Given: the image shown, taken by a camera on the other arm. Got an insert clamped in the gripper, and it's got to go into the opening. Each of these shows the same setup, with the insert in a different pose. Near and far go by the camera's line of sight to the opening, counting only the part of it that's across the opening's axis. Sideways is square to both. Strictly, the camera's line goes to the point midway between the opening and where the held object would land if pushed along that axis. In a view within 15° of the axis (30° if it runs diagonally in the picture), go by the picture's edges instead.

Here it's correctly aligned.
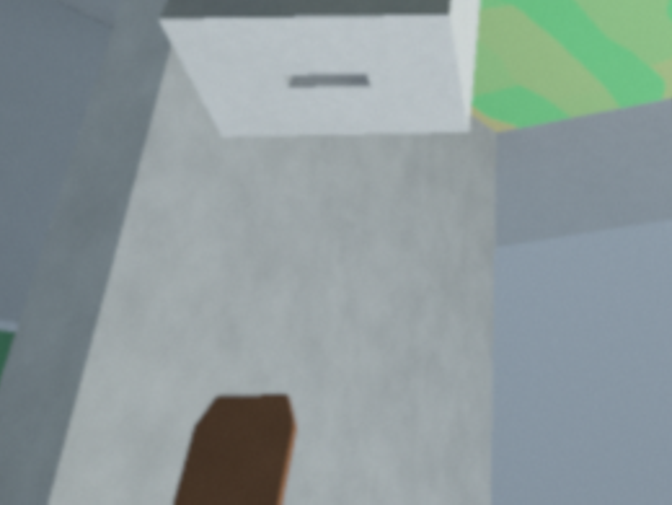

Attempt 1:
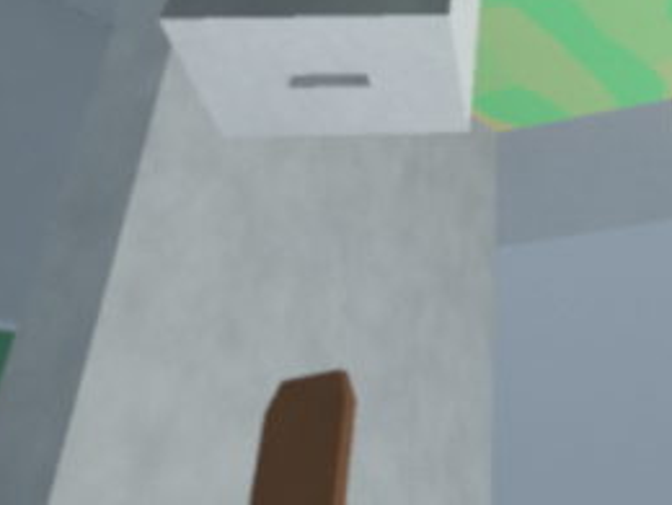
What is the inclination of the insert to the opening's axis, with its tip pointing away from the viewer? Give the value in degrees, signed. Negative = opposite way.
-4.6

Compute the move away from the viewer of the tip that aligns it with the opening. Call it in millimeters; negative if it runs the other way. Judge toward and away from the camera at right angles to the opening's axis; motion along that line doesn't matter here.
+2.9
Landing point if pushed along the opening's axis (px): [373, 62]

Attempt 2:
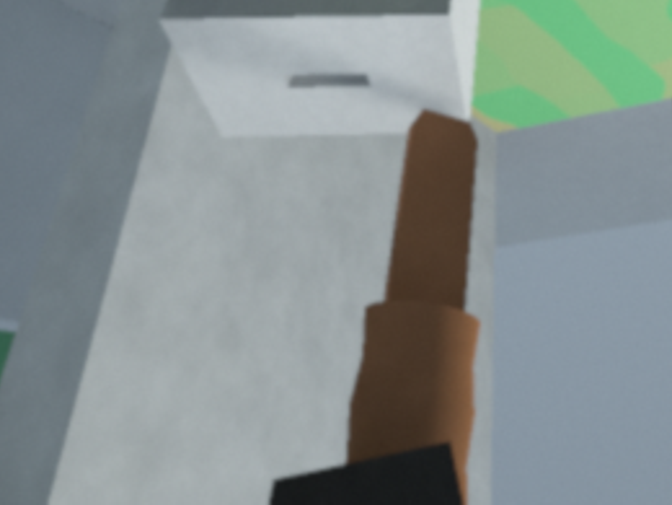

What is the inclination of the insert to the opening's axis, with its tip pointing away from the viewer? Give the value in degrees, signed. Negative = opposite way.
0.0

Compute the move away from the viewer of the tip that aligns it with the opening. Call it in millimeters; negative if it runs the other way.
-1.7
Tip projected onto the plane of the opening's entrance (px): [446, 107]

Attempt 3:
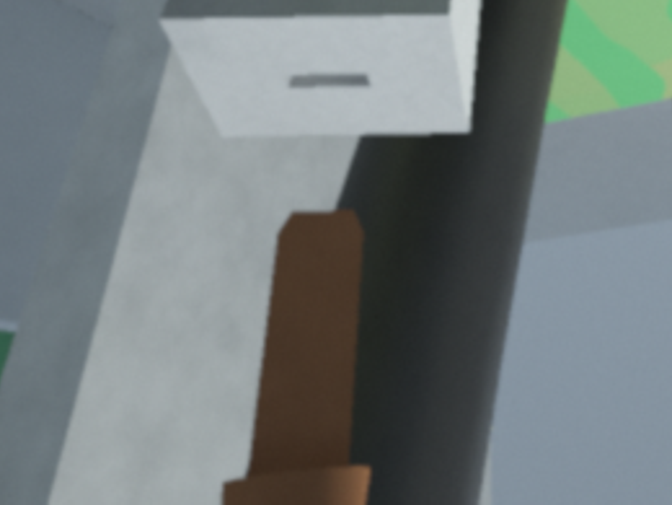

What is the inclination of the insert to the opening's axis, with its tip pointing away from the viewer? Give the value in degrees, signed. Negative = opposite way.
-5.7

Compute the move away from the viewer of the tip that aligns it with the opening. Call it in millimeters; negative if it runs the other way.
-0.7
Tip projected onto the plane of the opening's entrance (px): [348, 90]

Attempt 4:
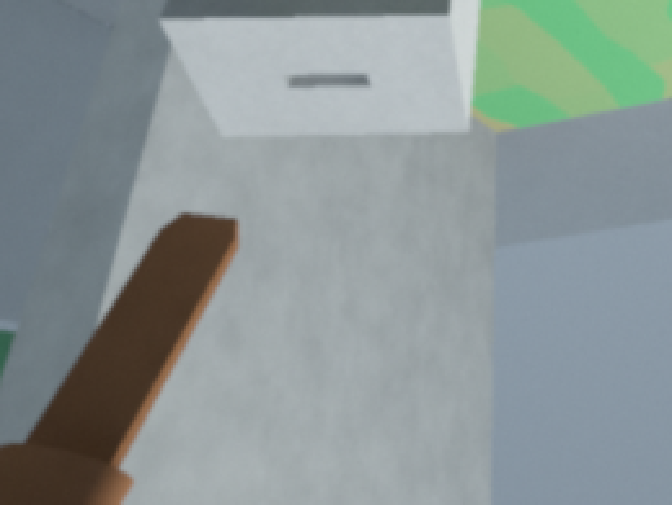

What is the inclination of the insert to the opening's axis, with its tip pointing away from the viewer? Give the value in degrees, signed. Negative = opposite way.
+3.3

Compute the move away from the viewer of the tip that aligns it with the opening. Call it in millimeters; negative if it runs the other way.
-2.8
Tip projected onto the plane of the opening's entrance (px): [250, 90]

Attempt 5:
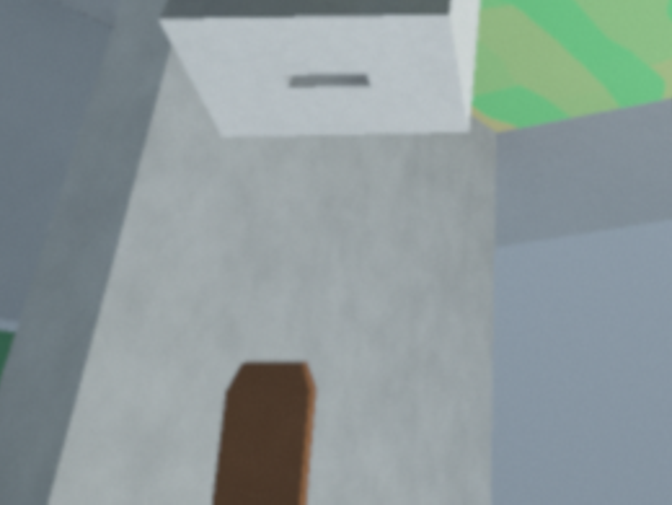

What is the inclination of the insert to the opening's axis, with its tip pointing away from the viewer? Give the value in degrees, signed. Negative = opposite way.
-23.0

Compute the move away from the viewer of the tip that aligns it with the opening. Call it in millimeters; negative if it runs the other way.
-2.7
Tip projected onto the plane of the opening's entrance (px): [332, 103]

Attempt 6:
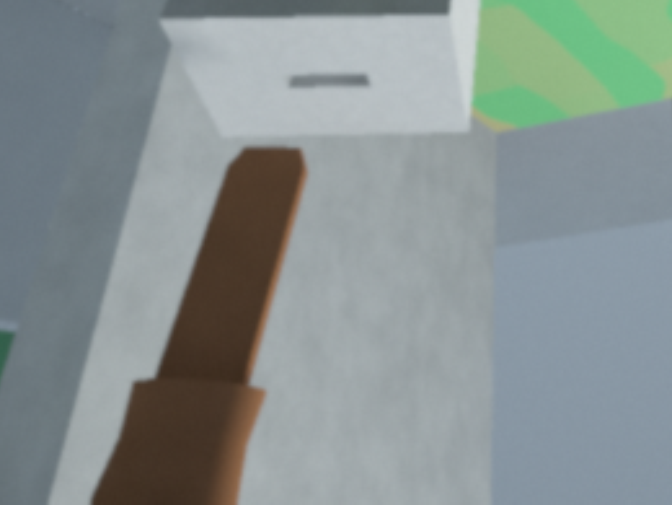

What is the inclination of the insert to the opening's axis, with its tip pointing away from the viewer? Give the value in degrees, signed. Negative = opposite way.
-6.2

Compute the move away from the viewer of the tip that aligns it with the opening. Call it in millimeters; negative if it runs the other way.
-1.0
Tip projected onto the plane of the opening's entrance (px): [292, 83]

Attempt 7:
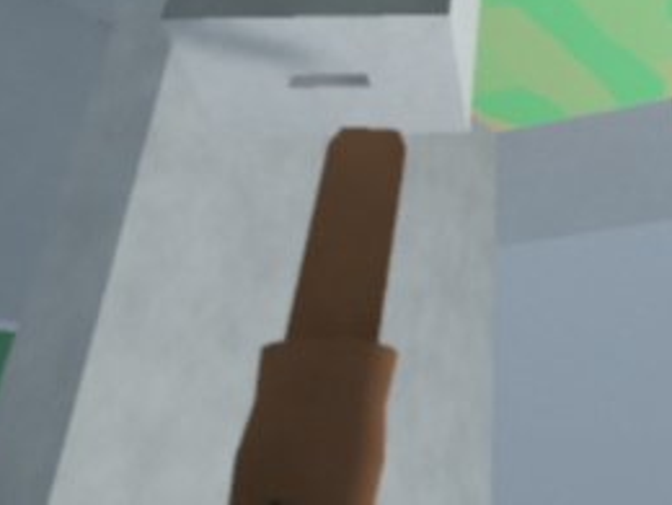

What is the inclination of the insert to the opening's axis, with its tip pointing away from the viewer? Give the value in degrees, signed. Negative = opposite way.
+0.8
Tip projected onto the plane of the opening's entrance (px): [379, 81]
